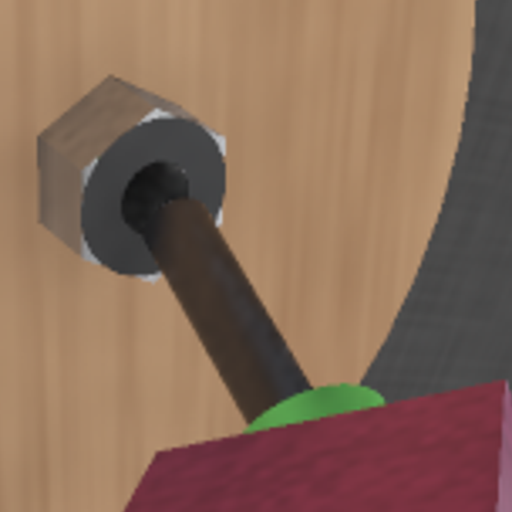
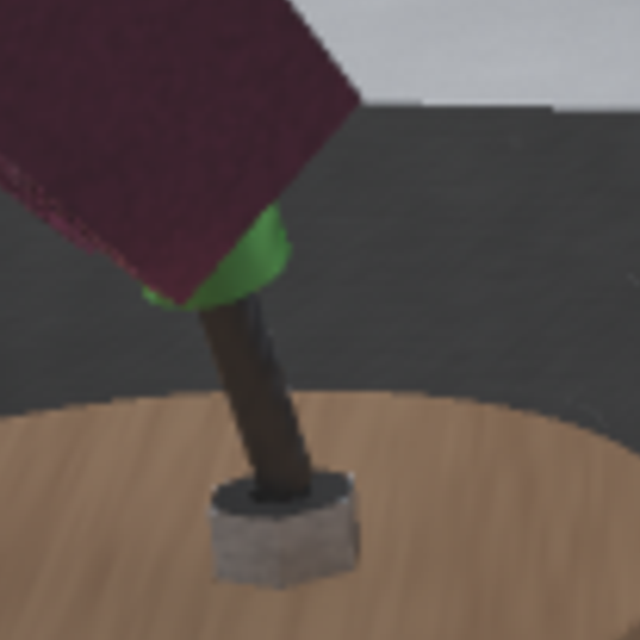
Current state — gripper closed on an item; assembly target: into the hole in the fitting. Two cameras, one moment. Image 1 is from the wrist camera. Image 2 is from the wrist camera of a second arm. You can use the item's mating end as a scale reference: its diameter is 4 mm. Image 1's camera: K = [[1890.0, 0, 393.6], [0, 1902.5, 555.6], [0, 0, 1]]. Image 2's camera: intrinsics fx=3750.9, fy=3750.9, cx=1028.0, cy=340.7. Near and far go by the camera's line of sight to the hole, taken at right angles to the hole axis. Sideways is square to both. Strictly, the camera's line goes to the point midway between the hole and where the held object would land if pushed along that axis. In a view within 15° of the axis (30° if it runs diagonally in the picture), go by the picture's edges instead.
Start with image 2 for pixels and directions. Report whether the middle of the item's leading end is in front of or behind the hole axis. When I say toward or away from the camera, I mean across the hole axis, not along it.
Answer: in front

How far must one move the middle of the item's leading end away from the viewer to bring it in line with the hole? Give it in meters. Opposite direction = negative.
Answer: 0.0011

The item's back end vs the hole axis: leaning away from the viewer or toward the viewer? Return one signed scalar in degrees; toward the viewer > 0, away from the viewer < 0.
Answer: 15.2

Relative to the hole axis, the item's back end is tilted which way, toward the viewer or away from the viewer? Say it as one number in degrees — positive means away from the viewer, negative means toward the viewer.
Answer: -15.2

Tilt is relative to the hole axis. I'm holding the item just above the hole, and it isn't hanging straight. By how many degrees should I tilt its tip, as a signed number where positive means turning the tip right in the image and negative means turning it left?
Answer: -9.9°
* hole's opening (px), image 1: (154, 198)
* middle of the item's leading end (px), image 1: (171, 218)
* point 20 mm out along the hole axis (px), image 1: (366, 359)
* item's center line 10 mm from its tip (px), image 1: (243, 342)
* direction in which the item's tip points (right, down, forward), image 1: [-0.44, -0.75, 0.49]
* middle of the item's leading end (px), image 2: (287, 485)
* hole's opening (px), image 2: (281, 493)
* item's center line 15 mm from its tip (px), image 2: (227, 303)
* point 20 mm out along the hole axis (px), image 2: (251, 209)
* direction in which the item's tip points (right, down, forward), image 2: [0.15, 0.81, 0.57]
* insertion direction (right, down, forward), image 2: [0.04, 0.95, 0.31]
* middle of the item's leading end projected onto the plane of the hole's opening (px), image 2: (289, 497)
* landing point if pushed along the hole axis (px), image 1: (163, 212)

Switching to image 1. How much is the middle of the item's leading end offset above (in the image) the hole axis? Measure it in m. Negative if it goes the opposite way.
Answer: -0.0003

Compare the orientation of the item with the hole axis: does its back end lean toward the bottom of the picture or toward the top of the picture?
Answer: down

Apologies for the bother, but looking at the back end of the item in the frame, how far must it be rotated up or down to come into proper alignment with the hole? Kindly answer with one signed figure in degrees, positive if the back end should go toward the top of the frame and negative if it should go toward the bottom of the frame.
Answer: +17.3°
